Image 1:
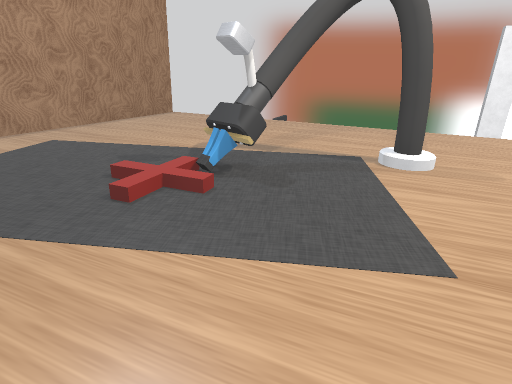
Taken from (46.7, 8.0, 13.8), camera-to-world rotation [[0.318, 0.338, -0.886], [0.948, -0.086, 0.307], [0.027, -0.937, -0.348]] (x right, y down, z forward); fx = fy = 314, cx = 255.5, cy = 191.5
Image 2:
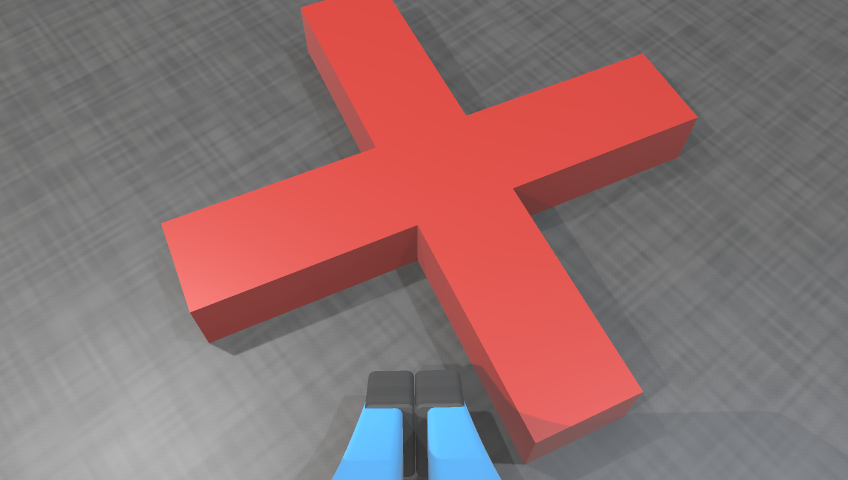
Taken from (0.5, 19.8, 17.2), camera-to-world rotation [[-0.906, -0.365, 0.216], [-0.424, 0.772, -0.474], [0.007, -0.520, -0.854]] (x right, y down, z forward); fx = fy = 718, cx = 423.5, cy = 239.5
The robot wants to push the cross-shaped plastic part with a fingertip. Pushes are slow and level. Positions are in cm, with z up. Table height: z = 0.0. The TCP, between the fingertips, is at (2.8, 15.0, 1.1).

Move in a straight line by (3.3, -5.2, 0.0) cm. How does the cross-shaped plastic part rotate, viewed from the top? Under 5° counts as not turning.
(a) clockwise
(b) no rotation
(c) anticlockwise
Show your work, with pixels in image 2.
The push goes from (414, 403) to (388, 186).
In image 2, it goes mostly up.
The center of mass is at (442, 187). Projected to the push's height, it's at (442, 182).
The push's line passes left of the center of mass.
Pushing up, left of the center of mass, turns it clockwise.
Answer: a
